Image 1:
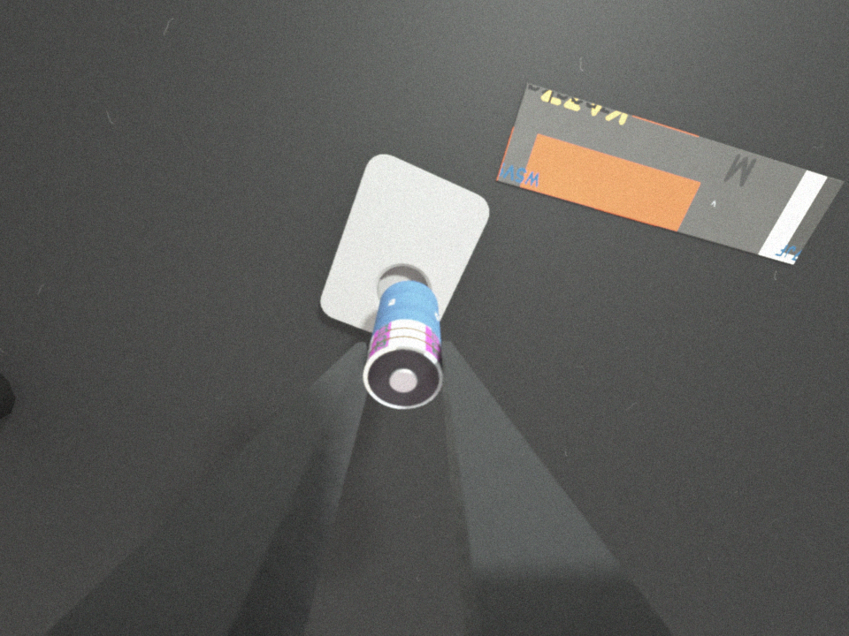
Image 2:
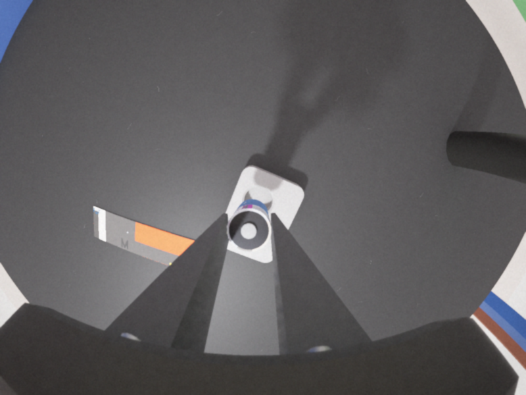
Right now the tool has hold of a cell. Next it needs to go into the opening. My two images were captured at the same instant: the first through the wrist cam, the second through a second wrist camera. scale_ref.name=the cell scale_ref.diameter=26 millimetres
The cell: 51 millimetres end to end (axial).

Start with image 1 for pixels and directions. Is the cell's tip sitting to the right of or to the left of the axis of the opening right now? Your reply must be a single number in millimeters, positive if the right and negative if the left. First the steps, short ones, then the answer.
Tip at [408, 307], opening at [402, 292]
Gap along the axis ≈ 31.3 mm
Pushed straight in, it lands at [411, 286]
Its miss has a component of 7.7 px to the right
Scale that way ≈ 1.94 px/mm
Offset = 7.7 / 1.94 = 4.0 mm
=> 4.0
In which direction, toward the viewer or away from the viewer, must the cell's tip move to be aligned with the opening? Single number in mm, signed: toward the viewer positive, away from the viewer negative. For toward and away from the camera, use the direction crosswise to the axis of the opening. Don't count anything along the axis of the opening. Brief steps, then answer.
Image 1: tip at [408, 307], opening at [402, 292]
Image 2: tip at [252, 215], opening at [258, 201]
Let g be the gap along the axis, d the offset away from image 1's camera, and s the offset to the right in image 1
s ≈ 4.0 mm
In image 1 it looks 5.9 mm out along the axis: 0.31 g + 0.95 d - 0.03 s = 5.9
In image 2 it looks 11.2 mm out along the axis: 0.25 g - 0.96 d - 0.1 s = 11.2
Solving: g = 31.4 mm, d = -3.9 mm
=> -3.9
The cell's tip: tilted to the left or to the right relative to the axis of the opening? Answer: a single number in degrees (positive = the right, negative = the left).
-1
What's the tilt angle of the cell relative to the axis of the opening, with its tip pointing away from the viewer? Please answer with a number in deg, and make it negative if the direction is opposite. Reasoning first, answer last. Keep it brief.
If it were straight, the cell would be seen about 20° from end-on
It's seen about 28° from end-on
Its tail end leans 28 - 20 = 8° away from the viewer, so its tip points toward the viewer
=> -8
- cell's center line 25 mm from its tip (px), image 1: [406, 337]
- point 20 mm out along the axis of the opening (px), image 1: [400, 305]
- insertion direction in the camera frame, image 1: [0.00, -0.36, 0.93]
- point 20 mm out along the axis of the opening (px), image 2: [258, 207]
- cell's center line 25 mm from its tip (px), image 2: [250, 221]
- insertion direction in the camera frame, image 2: [0.00, -0.23, 0.97]
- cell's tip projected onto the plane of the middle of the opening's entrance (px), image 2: [253, 204]
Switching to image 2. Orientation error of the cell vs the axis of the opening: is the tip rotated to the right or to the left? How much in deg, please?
1° right
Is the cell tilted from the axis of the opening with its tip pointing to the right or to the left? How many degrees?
1° right
